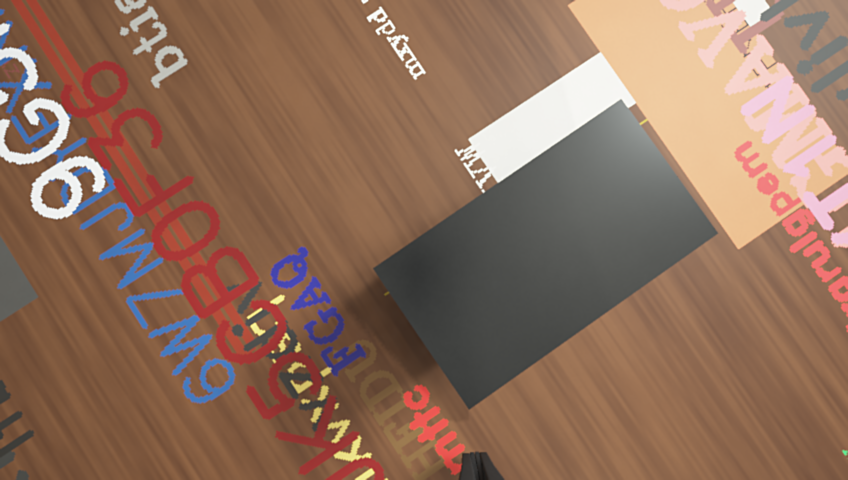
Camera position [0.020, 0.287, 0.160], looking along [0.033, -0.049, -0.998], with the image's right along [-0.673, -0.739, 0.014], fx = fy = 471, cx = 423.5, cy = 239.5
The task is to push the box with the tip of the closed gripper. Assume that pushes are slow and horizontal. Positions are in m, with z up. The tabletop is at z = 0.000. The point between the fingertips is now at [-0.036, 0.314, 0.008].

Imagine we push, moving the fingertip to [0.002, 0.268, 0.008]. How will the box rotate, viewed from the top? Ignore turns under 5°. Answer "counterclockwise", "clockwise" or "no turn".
clockwise

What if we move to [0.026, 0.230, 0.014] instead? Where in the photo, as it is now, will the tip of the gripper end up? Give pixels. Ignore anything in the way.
[538, 131]

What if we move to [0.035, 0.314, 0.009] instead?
[324, 291]

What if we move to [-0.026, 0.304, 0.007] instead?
[475, 408]
